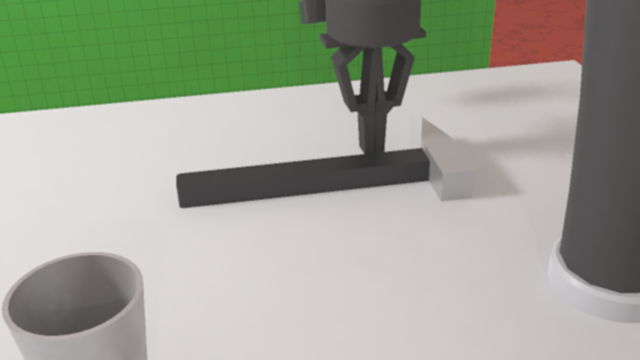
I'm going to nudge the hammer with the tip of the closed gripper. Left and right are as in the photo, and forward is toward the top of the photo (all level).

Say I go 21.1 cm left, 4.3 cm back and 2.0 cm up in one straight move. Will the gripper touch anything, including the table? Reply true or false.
false
